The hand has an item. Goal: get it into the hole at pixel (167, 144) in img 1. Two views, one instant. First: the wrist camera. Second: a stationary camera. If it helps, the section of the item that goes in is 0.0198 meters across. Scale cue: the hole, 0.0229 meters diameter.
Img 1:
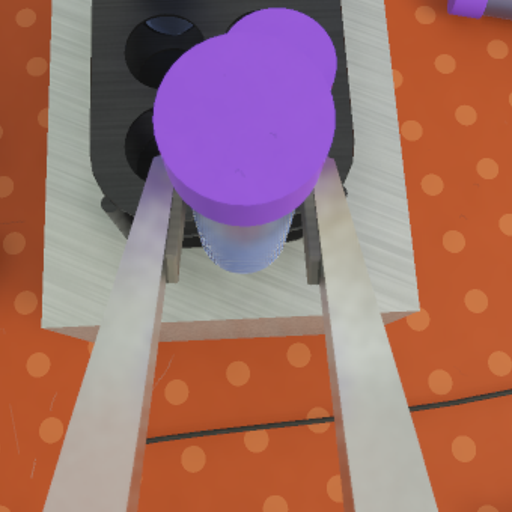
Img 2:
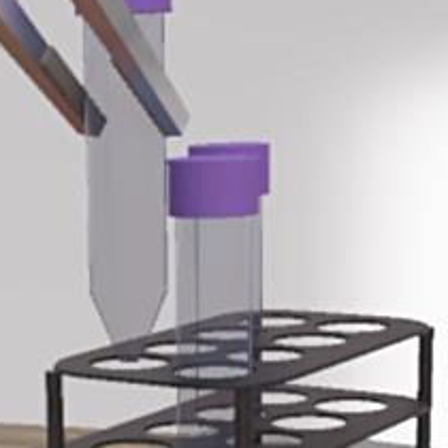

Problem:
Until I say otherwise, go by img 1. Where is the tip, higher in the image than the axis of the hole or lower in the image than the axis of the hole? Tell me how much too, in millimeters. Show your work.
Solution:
Tip at x=243, y=242, hole at x=167, y=144
Gap along the axis ≈ 6.2 mm
Pushed straight in, it lands at x=242, y=246
Its miss has a component of 102.1 px toward the bottom of the picture
Scale that way ≈ 3.75 px/mm
Offset = 102.1 / 3.75 = 27.2 mm
Answer: 27.2 mm lower

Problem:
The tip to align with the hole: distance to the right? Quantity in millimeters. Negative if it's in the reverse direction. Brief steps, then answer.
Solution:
Tip at x=243, y=242, hole at x=167, y=144
Gap along the axis ≈ 6.2 mm
Pushed straight in, it lands at x=242, y=246
Its miss has a component of 76.9 px to the right
Scale that way ≈ 3.83 px/mm
Offset = 76.9 / 3.83 = 20.1 mm
Answer: -20.1

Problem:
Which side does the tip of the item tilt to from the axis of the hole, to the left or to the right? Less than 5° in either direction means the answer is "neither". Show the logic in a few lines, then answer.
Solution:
Tip at x=243, y=242
50 mm back along its center line: x=243, y=198
If it were straight, that would be at x=243, y=198
The difference has a component of 0.0 px to the left
At about 5.28 px/mm, that's 0.0 / 5.28 = 0.0 mm
Its back end leans asin(0.0 / 50) = 0° that way
Answer: neither
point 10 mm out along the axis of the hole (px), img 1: x=163, y=133
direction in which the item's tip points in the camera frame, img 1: [0.01, 0.32, 0.95]
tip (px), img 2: x=129, y=361
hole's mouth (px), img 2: x=129, y=361
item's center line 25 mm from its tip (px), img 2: x=128, y=263
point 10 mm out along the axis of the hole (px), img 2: x=128, y=325
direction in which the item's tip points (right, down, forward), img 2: [0.04, 0.96, 0.27]
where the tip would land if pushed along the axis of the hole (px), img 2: x=130, y=384
